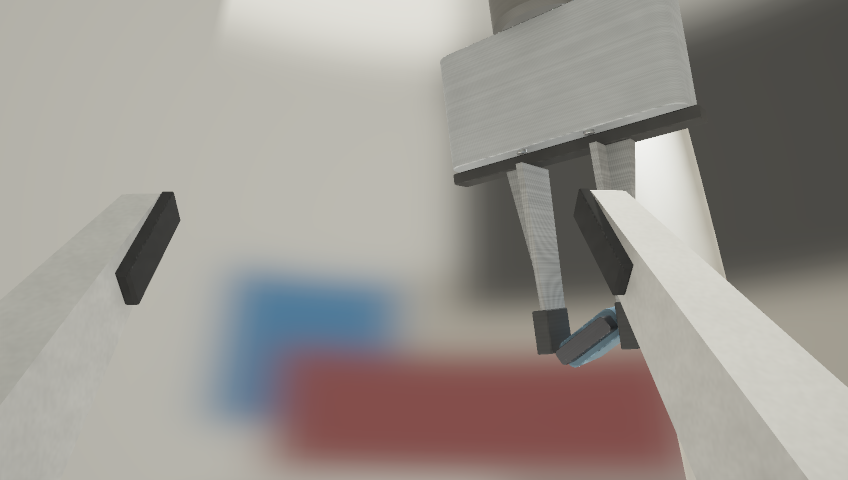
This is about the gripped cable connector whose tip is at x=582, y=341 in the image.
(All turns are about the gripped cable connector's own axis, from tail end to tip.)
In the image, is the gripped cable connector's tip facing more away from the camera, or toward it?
toward
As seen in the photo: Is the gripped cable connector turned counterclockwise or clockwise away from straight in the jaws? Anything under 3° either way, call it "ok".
counterclockwise
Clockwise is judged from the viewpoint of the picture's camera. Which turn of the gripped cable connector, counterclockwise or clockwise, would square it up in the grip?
clockwise
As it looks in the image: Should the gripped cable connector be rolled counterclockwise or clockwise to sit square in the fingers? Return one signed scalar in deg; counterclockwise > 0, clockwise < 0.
-30
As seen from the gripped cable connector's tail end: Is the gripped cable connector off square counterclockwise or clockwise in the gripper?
clockwise
